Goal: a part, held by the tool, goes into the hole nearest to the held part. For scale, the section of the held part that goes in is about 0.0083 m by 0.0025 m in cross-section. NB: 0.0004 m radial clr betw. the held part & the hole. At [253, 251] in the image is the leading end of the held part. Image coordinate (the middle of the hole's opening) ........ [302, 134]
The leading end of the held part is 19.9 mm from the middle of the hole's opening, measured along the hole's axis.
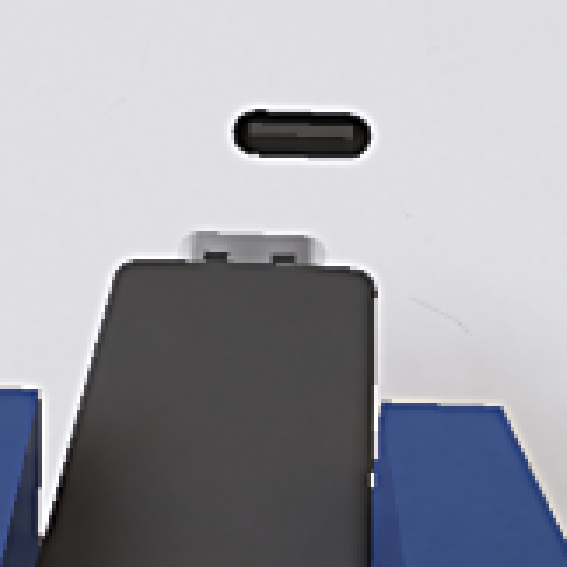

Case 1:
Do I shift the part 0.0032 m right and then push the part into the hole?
No. Tilt the part's back end 3.7° right and 2.7° closer to the camera, pivoting on its leading end. Then make that move, and push it straight in.
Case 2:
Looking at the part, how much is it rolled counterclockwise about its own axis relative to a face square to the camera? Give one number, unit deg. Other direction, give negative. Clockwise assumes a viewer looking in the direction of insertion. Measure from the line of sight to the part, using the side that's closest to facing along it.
6.5
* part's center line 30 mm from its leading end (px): [210, 552]
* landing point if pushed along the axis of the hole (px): [252, 131]
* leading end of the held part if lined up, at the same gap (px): [310, 255]
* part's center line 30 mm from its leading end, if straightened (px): [254, 522]
